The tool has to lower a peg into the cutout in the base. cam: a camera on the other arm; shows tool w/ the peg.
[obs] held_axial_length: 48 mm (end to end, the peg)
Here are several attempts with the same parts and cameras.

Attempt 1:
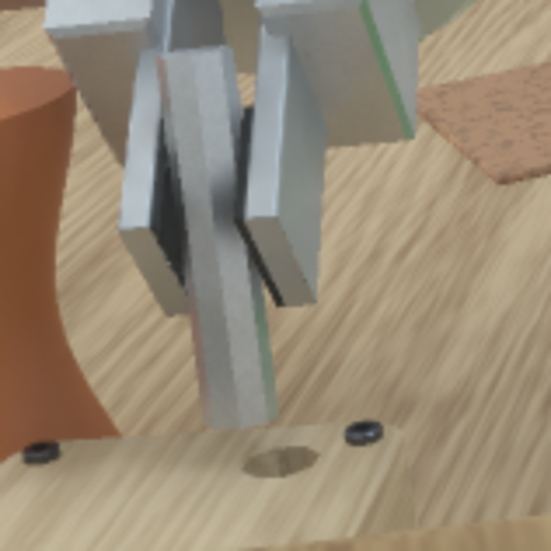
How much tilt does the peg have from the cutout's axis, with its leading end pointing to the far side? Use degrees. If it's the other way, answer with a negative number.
-7
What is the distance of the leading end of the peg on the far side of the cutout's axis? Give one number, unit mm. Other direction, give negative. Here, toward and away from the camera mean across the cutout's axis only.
4.1
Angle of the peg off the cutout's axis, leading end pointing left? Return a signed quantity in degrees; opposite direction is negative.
3
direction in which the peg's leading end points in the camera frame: [0.11, 0.98, 0.16]

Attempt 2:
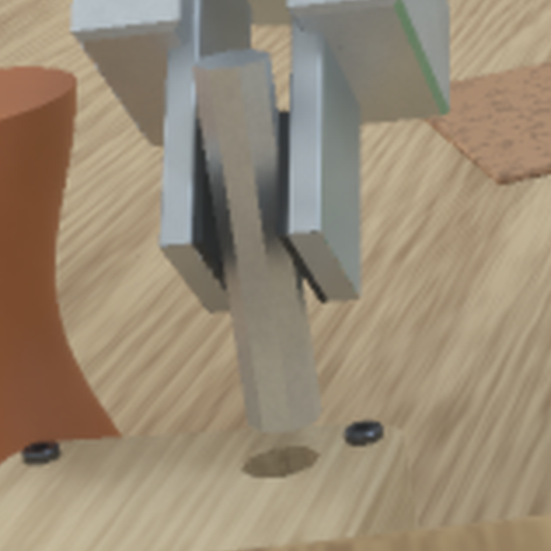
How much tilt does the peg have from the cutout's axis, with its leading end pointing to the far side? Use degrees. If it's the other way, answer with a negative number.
0
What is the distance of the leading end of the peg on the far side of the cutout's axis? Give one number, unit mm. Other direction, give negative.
3.9
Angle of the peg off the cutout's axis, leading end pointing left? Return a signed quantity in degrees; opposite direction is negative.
1
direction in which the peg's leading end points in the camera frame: [0.12, 0.95, 0.29]
